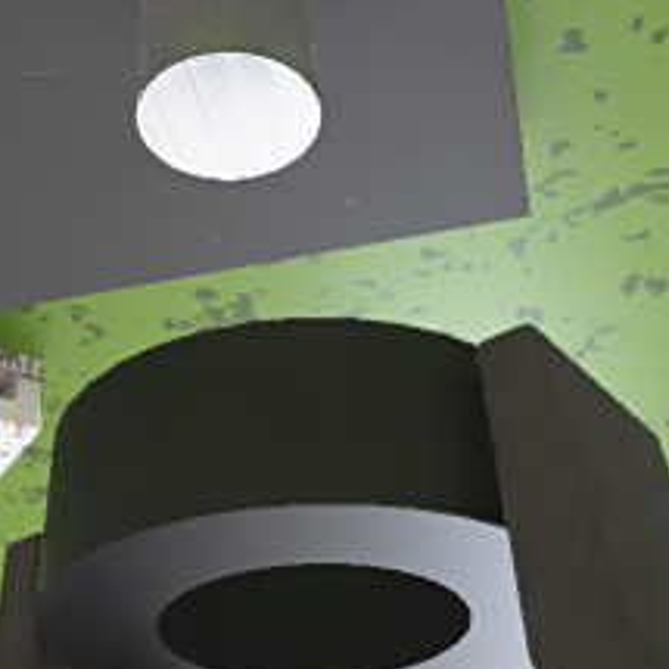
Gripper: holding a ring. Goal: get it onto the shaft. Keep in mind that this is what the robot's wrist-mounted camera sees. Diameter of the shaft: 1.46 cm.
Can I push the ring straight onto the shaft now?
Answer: No. Tilt the ring's tail end 3° right, pivoting on its leading end. Move the ring 4.9 mm left and 5.9 mm closer to the camera. Then push it straight on.
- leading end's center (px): (311, 457)
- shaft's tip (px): (229, 119)
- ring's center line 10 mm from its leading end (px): (314, 588)
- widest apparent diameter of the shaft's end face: 182 px
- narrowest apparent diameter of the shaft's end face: 125 px
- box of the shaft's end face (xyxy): [137, 53, 319, 178]
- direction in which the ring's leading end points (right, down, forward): [-0.04, -0.81, 0.58]
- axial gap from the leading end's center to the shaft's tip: 28.1 mm
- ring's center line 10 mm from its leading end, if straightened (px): (320, 587)
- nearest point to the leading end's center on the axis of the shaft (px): (239, 420)
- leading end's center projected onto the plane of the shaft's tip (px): (291, 164)
